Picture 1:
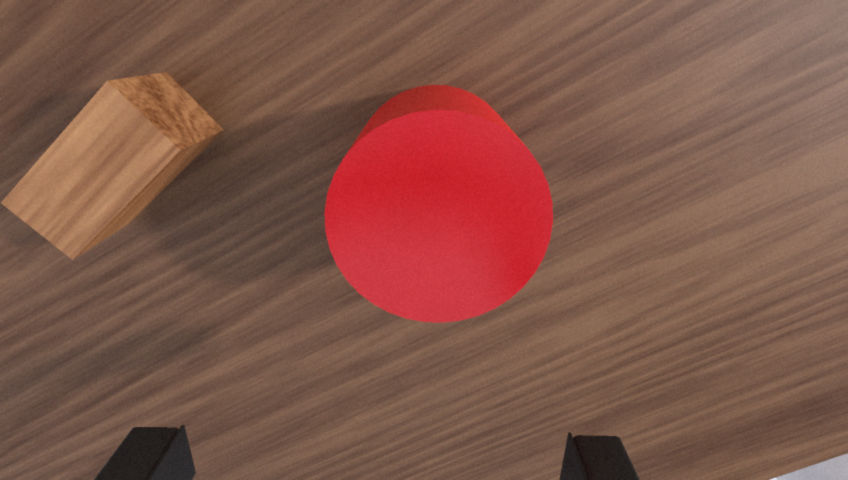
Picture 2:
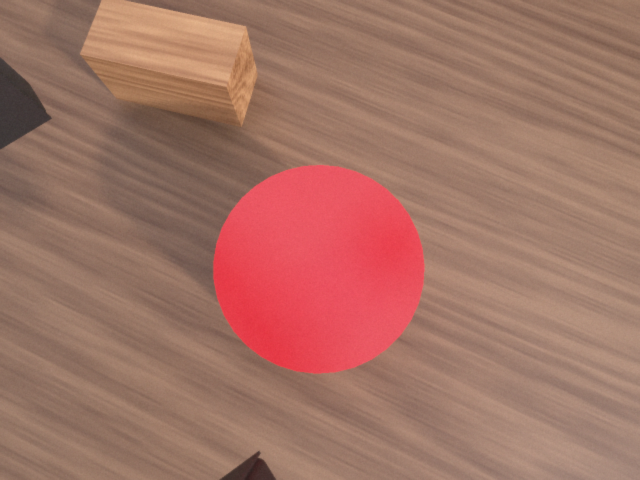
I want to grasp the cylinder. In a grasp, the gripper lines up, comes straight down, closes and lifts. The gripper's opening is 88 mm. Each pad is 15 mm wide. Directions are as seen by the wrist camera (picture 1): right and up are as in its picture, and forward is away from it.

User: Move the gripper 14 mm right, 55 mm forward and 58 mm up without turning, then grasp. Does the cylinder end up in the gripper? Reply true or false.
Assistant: true
